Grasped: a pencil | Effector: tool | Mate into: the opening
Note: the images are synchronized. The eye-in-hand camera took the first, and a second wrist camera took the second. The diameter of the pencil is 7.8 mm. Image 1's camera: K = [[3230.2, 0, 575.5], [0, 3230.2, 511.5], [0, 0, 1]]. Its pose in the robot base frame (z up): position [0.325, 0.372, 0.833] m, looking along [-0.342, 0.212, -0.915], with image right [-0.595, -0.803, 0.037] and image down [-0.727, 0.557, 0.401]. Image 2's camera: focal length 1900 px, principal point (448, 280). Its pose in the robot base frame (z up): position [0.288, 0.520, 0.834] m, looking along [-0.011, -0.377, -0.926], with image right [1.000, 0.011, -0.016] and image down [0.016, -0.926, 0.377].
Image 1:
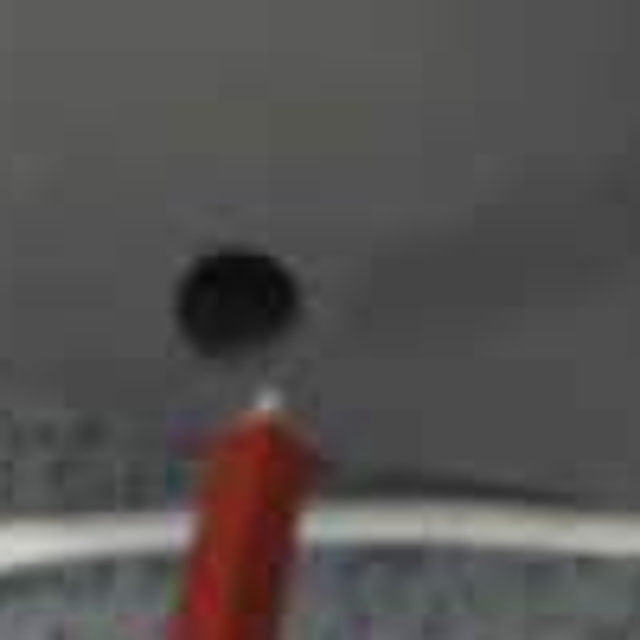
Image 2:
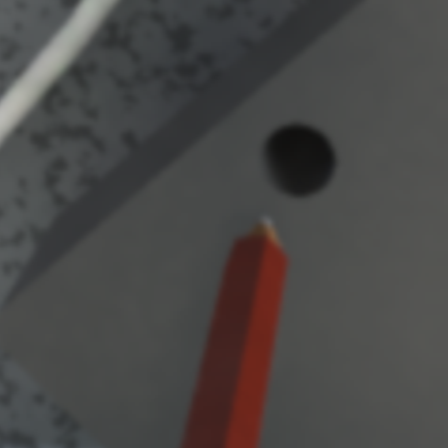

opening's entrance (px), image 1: (238, 309)
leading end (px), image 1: (272, 397)
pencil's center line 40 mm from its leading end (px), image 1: (227, 615)
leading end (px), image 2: (265, 220)
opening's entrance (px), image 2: (297, 160)
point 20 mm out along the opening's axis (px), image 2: (283, 212)
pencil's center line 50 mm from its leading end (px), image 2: (229, 392)
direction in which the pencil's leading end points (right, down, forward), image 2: [-0.02, -0.38, 0.93]
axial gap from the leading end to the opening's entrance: 16.9 mm
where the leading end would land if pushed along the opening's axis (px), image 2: (278, 176)
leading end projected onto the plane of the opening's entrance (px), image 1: (283, 318)
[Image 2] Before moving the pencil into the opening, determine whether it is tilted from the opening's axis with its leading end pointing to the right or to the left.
left
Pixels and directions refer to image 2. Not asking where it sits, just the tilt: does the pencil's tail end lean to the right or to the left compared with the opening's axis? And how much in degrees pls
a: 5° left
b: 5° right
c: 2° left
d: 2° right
d
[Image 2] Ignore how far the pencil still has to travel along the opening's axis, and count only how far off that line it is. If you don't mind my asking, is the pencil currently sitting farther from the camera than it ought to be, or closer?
farther
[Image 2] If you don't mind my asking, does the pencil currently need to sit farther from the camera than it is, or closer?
closer
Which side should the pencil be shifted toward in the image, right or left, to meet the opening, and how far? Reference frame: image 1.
Left, 3.5 mm
